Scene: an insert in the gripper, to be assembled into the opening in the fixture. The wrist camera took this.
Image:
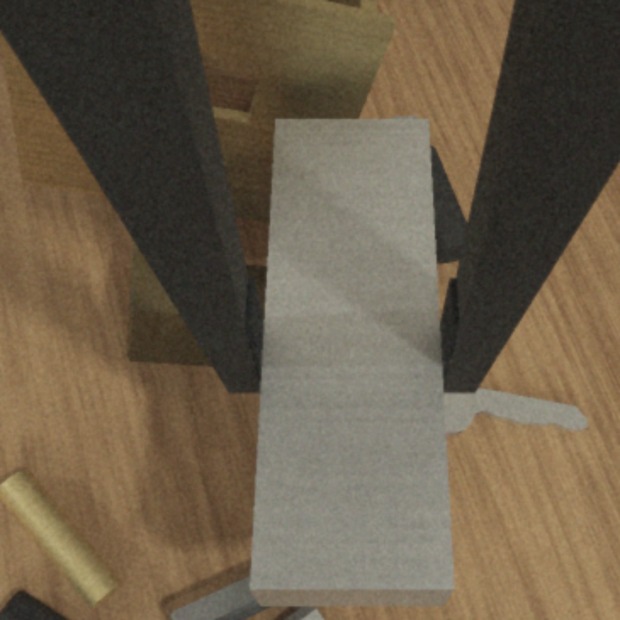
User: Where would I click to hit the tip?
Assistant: [352, 146]
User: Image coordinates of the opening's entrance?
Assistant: [178, 80]
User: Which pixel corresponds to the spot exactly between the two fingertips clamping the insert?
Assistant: [352, 376]
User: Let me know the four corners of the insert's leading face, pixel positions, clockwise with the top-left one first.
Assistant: [275, 119], [428, 119], [422, 172], [281, 172]
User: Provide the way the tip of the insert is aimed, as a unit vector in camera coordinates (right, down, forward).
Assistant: [0.00, -0.90, 0.44]
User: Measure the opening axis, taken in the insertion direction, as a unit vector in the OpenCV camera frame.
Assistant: [0.00, -0.90, 0.44]
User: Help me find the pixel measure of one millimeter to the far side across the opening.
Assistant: 4.1
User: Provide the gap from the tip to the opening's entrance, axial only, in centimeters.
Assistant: 0.64
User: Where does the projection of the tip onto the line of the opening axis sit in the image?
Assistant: [175, 107]
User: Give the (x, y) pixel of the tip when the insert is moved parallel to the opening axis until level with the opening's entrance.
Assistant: [352, 121]
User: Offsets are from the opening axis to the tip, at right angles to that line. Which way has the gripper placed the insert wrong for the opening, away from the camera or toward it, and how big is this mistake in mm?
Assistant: Away from the camera, 6.0 mm.
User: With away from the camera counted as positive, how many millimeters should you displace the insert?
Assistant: -6.0 mm
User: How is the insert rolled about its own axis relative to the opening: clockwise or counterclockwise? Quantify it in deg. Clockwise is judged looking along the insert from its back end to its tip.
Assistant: 16 deg counterclockwise
